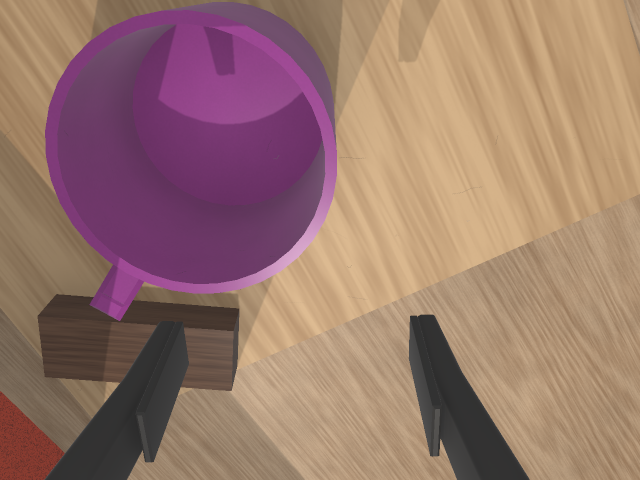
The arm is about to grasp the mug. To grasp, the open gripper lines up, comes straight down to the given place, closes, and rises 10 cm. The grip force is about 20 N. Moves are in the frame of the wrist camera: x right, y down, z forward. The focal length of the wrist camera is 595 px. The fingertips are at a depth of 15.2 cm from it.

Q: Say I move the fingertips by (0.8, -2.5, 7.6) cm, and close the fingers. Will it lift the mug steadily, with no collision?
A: No.

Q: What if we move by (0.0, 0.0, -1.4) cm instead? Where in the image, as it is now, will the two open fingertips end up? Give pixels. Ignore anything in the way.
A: (173, 352) and (418, 346)

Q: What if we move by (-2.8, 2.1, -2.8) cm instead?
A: (24, 463) and (295, 457)

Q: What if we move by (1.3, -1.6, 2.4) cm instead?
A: (247, 273) and (439, 268)

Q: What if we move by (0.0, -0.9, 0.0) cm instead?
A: (186, 306) and (409, 300)

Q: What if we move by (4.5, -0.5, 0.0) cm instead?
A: (361, 322) and (586, 316)

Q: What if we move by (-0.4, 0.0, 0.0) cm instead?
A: (171, 342) and (394, 336)

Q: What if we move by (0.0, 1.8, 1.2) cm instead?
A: (196, 401) and (402, 397)
